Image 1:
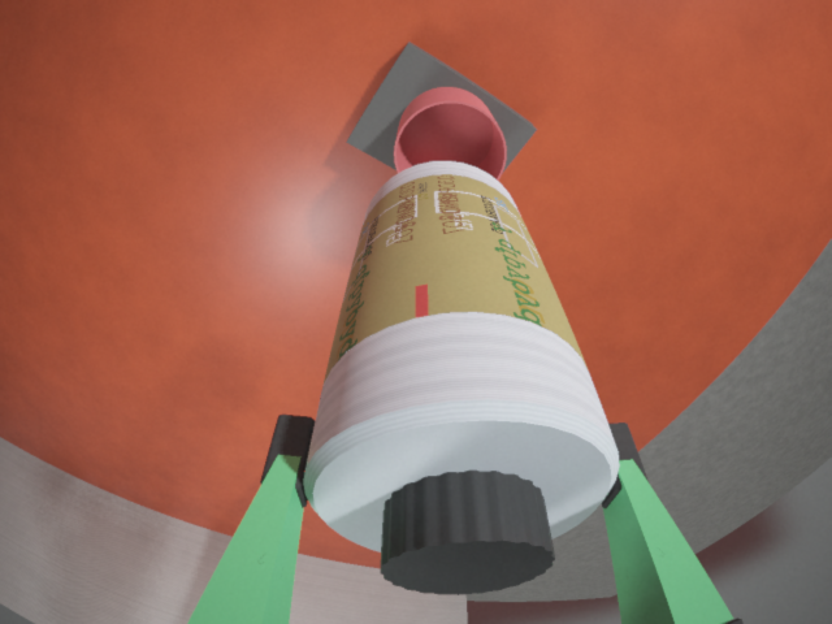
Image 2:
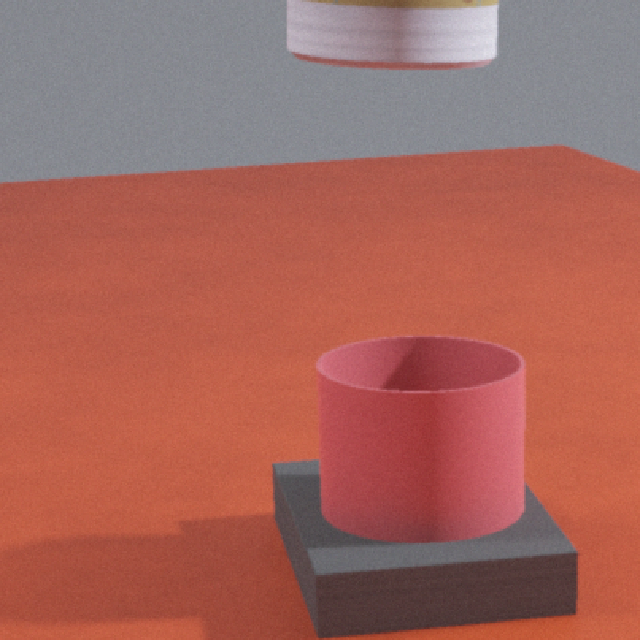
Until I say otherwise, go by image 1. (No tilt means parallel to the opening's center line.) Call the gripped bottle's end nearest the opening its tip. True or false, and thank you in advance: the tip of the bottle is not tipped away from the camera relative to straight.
False

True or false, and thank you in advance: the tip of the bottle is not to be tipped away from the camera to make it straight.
True

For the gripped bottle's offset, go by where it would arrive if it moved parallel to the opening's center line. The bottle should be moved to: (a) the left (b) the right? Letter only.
b

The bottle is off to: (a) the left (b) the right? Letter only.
a

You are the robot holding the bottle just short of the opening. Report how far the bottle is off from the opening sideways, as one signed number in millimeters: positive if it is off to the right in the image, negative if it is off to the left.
-7.9 mm
